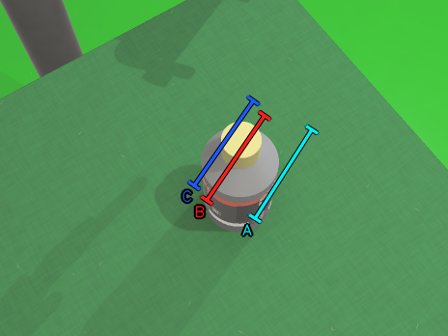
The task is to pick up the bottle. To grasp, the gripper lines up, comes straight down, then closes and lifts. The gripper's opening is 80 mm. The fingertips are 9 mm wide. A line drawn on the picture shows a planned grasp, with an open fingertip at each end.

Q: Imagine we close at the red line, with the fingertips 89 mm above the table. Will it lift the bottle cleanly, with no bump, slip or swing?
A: Yes
